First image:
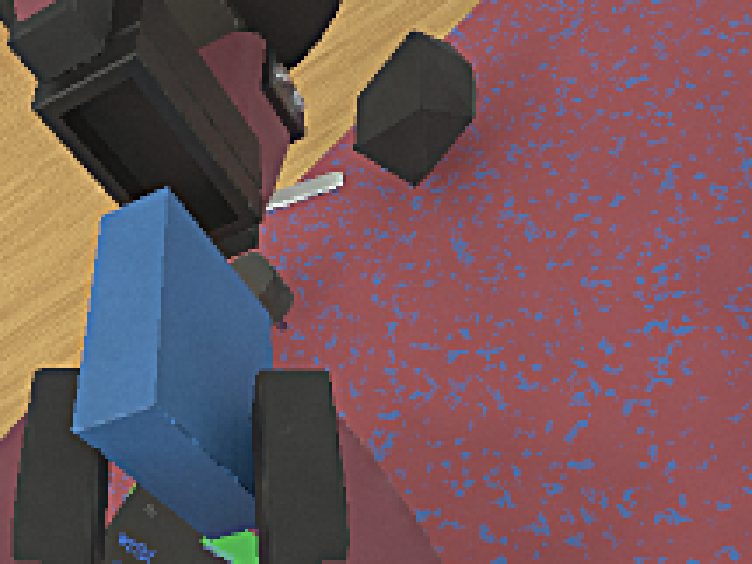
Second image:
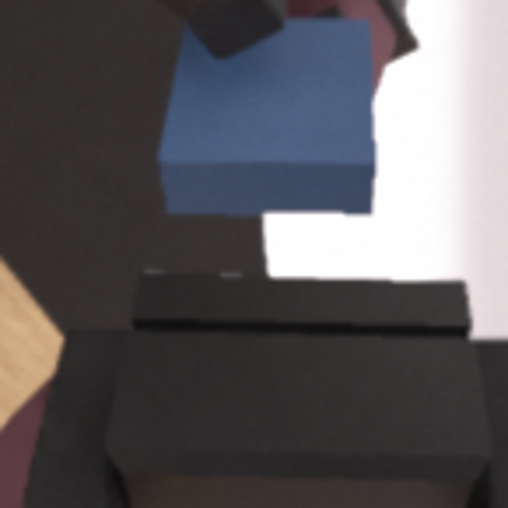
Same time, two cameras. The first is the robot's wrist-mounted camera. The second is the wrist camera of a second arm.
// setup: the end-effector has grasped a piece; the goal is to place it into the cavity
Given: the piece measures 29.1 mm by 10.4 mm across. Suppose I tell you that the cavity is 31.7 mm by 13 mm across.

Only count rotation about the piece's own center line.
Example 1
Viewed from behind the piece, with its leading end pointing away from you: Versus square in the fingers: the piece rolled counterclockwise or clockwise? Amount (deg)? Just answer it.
counterclockwise, 31 degrees
